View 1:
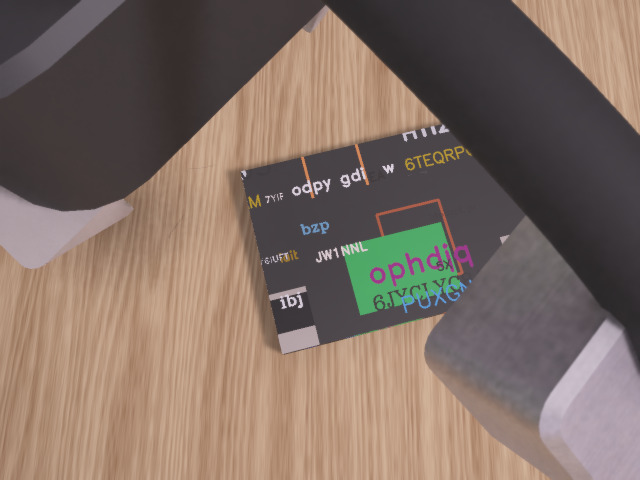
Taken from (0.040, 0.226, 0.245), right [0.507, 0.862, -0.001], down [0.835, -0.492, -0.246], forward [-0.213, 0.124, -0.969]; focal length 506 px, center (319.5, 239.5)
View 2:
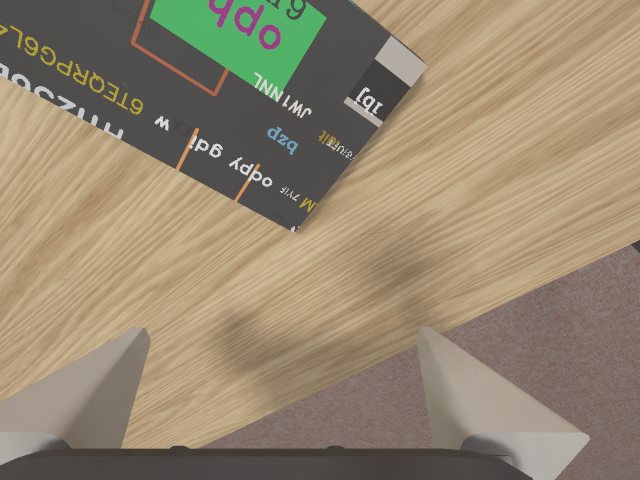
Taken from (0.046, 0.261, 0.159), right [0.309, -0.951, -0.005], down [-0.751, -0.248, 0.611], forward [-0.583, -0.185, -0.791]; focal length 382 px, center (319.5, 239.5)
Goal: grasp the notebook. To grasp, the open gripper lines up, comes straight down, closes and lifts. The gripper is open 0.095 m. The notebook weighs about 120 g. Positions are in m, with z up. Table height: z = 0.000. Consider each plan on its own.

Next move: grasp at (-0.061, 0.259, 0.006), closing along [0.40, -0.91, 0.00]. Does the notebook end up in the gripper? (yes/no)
no

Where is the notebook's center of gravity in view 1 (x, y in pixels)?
(401, 226)

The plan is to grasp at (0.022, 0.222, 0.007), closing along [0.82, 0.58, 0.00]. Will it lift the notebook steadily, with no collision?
No.
